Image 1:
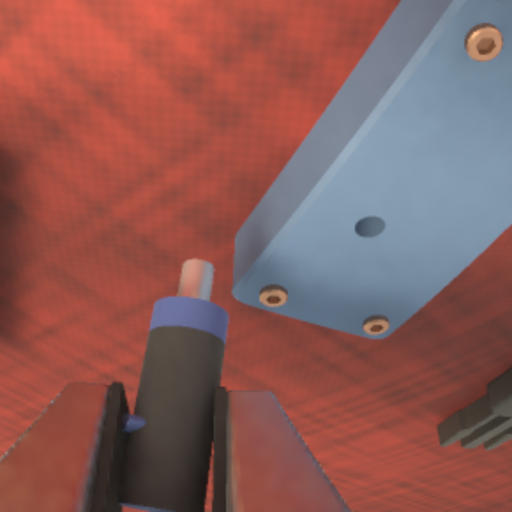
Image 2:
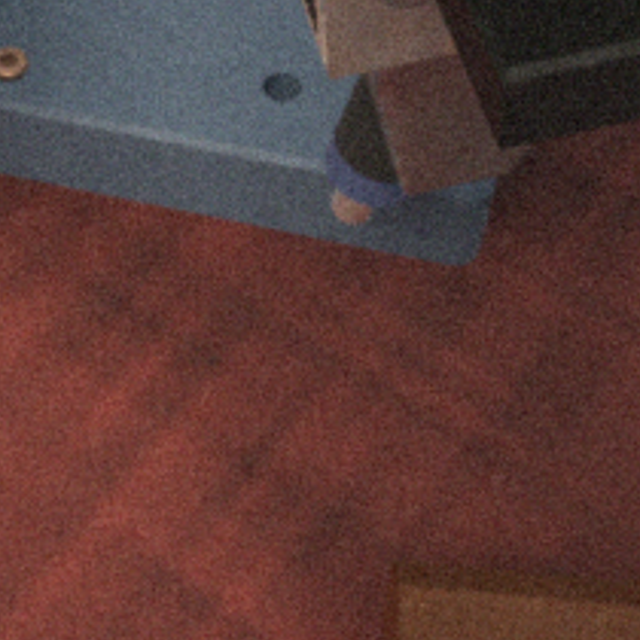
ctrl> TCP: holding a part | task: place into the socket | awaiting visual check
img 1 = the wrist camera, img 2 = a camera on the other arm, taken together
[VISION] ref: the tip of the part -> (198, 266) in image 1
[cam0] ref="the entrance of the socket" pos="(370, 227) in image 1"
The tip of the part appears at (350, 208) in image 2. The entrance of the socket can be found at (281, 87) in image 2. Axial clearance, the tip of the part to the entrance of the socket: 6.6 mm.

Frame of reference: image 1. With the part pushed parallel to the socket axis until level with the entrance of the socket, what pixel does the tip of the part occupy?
(202, 229)
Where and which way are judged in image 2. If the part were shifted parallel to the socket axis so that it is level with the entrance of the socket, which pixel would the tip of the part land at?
(345, 247)
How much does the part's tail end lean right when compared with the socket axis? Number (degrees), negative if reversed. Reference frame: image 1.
-5
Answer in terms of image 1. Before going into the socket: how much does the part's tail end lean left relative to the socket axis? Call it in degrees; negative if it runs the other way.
5
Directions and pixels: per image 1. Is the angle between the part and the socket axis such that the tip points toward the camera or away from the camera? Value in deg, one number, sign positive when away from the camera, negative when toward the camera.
-11
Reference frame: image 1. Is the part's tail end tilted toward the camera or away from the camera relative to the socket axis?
Away
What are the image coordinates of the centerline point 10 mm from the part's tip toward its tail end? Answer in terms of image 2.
(380, 147)
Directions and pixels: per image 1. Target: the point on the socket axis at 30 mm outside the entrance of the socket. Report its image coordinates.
(401, 429)
